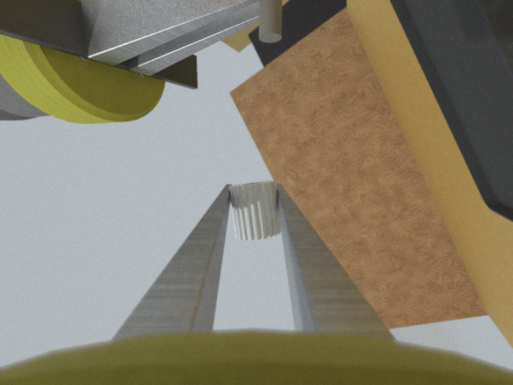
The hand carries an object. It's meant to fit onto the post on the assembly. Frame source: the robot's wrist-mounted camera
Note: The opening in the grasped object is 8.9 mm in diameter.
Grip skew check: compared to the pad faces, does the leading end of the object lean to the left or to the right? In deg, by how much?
Left, 7 deg

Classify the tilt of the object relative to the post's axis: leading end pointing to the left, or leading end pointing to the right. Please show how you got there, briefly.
Leading end at [252, 183]
20 mm back along its center line: [257, 227]
If it were straight, that would be at [252, 226]
The difference has a component of 5.7 px to the right
At about 2.19 px/mm, that's 5.7 / 2.19 = 2.6 mm
Its back end leans asin(2.6 / 20) = 7° that way, so its leading end points to the left
So: Left

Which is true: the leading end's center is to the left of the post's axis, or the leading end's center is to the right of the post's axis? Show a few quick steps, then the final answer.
Leading end at [252, 183], post at [270, 38]
Gap along the axis ≈ 57.2 mm
Pushed straight on, it lands at [252, 42]
Its miss has a component of 18.1 px to the left
Scale that way ≈ 2.54 px/mm
Offset = 18.1 / 2.54 = 7.1 mm
So: Left

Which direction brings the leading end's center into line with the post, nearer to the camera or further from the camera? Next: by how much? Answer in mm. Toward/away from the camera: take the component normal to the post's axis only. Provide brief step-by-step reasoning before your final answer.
Leading end at [252, 183], post at [270, 38]
Gap along the axis ≈ 57.2 mm
Pushed straight on, it lands at [252, 42]
Its miss has a component of 4.4 px further from the camera
Scale that way ≈ 1.07 px/mm
Offset = 4.4 / 1.07 = 4.1 mm
So: Nearer, 4.1 mm

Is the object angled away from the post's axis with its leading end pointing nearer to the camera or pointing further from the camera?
Further

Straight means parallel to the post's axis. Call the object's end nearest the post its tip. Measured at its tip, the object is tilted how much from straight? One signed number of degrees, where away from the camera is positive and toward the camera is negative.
+5°

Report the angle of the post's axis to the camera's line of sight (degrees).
69 deg

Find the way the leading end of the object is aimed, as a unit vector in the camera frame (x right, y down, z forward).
[-0.13, -0.99, -0.09]

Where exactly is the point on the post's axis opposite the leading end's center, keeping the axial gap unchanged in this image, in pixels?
[268, 185]
